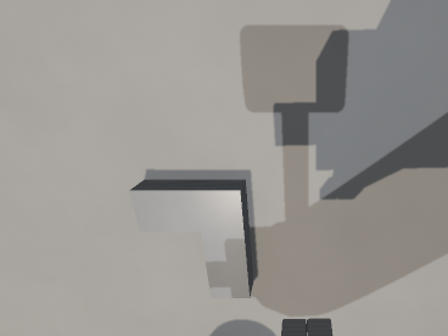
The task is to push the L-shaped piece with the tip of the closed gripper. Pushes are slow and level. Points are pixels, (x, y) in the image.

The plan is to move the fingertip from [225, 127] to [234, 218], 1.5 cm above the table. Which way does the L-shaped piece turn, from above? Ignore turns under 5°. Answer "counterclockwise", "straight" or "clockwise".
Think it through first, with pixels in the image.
In the image, it goes mostly down.
The center of mass is at [210, 230].
The push's line passes right of the center of mass.
Pushing down, right of the center of mass, turns it clockwise.
Answer: clockwise
